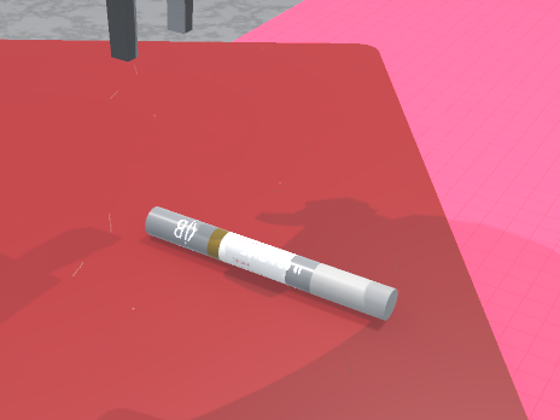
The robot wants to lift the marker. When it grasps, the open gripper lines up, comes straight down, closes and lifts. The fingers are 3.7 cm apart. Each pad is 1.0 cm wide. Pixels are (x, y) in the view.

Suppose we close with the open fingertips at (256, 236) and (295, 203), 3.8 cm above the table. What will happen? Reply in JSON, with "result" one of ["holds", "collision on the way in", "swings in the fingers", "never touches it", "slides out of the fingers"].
{"result": "never touches it"}
